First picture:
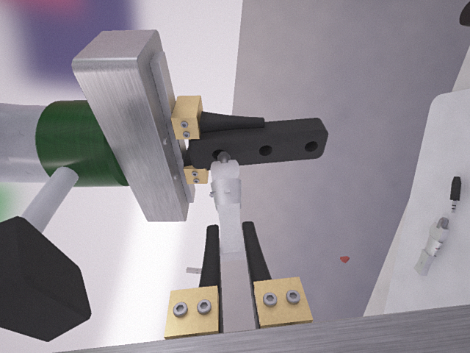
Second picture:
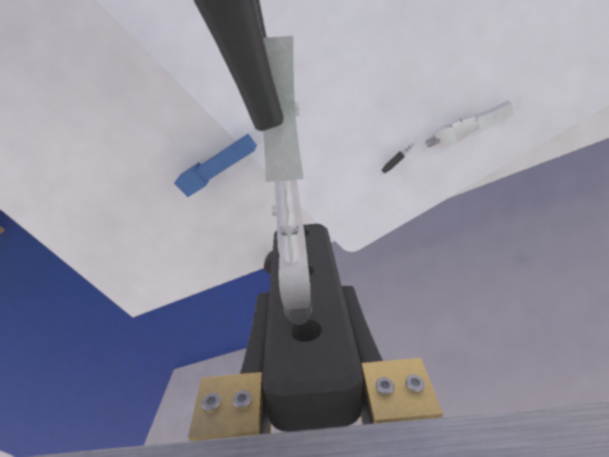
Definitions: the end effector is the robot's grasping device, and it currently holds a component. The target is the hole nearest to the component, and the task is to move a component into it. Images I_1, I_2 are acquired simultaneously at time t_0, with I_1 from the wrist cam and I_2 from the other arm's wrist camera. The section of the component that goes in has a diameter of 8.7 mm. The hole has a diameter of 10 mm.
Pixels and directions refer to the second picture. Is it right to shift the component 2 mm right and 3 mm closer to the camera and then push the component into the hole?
Yes. It's already straight, so go ahead.
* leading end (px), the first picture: [223, 154]
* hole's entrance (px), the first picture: [219, 154]
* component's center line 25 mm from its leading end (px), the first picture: [226, 180]
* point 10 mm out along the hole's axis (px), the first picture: [219, 164]
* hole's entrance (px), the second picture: [306, 330]
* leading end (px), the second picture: [298, 318]
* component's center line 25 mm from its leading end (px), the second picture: [292, 250]
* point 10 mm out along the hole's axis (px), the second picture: [303, 304]
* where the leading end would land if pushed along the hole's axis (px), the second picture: [299, 323]
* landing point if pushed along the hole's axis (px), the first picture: [223, 152]
